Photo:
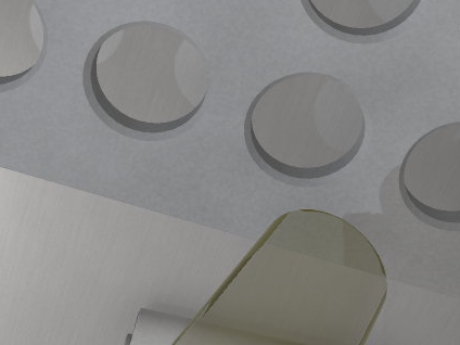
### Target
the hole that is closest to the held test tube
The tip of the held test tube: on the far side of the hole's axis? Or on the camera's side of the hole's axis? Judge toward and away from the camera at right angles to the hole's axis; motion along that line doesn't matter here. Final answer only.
Far side

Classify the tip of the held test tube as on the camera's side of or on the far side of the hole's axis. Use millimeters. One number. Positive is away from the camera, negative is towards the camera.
+1.1

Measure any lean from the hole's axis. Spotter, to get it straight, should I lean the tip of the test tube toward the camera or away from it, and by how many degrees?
Toward the camera, 3°

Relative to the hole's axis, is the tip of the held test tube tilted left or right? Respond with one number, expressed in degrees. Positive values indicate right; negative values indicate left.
+25

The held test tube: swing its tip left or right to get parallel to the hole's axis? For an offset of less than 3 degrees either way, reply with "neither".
Left

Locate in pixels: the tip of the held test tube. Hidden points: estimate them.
(324, 265)

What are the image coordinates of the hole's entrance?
(307, 131)

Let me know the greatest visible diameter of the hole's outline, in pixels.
115

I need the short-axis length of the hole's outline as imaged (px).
103

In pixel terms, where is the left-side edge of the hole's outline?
(250, 135)

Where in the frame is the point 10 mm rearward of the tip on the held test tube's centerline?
(294, 312)

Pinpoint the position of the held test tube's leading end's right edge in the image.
(382, 278)

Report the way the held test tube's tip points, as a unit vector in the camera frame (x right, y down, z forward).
[0.43, -0.27, 0.86]

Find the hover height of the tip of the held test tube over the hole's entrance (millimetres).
36.8

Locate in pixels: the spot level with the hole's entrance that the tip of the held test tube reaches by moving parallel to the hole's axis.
(314, 136)
